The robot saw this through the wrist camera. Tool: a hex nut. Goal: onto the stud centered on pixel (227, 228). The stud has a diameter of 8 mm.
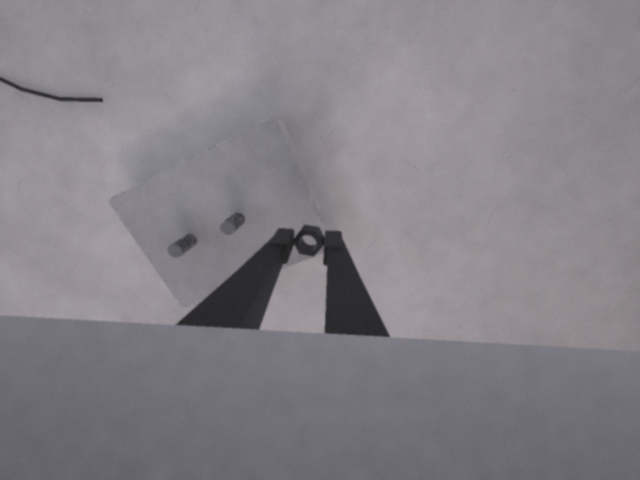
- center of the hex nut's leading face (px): (310, 237)
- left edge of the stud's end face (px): (219, 228)
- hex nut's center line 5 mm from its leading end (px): (308, 241)
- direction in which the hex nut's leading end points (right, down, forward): [0.19, -0.42, 0.88]
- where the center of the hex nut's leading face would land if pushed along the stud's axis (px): (312, 232)
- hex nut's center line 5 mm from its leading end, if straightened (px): (310, 240)

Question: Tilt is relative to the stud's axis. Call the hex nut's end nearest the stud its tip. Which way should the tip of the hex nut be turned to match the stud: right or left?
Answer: Left

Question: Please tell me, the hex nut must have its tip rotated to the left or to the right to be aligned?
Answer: To the left.

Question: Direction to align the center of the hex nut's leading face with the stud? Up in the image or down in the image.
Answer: up

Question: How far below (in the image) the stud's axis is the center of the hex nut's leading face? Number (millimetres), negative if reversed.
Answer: 1.7
